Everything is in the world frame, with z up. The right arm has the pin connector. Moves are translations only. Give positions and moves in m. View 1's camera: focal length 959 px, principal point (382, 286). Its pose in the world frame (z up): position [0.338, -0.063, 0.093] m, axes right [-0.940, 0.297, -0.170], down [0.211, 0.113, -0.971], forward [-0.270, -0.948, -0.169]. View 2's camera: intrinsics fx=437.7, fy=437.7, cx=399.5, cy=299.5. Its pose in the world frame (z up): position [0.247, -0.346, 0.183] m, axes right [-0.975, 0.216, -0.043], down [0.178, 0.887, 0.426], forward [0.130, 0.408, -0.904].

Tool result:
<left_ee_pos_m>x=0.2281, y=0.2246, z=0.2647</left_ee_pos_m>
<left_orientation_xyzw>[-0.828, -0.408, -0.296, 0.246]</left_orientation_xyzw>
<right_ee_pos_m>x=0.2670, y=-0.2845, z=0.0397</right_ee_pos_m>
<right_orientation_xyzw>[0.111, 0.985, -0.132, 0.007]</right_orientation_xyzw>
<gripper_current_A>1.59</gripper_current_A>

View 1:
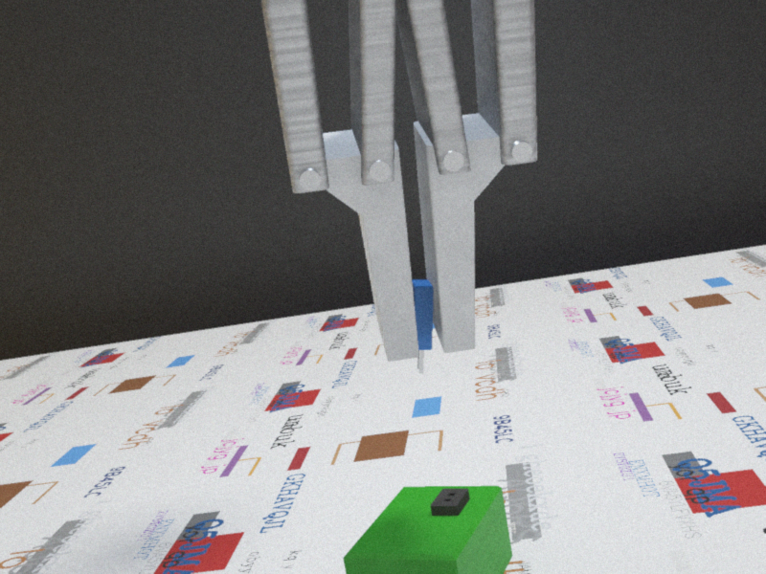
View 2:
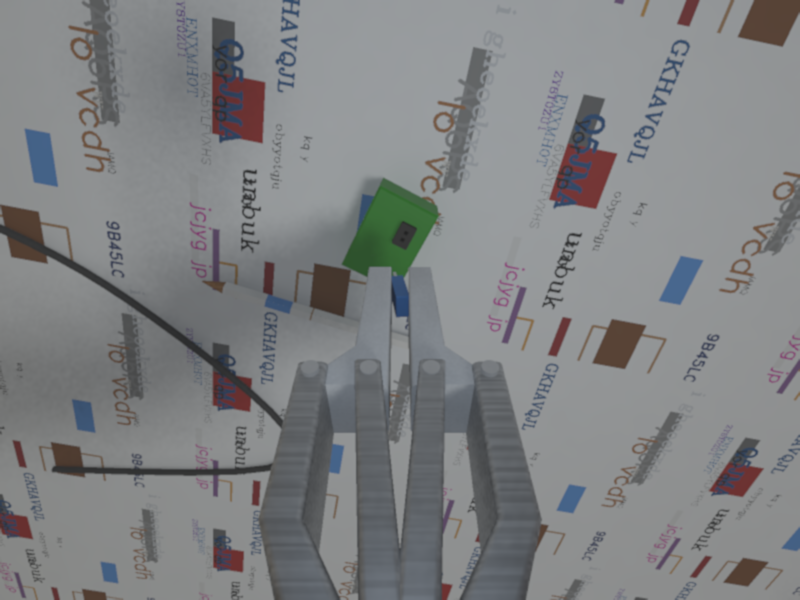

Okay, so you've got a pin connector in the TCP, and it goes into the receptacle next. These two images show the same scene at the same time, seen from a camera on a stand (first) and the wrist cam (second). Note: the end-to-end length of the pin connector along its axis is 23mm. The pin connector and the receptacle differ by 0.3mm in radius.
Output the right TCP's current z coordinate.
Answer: 0.0397 m
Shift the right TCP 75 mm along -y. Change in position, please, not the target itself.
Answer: x=0.0000, y=-0.0750, z=0.0000
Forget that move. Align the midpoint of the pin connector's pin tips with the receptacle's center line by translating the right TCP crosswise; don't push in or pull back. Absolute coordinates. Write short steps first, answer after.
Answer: Now at x=0.2670, y=-0.2845, z=0.0397
Move by x=-0.0034, y=-0.0043, z=0.0000
x: 0.2670 - 0.0034 = 0.2636
y: -0.2845 - 0.0043 = -0.2888
z: 0.0397 + 0.0000 = 0.0397
=> x=0.2636, y=-0.2888, z=0.0397
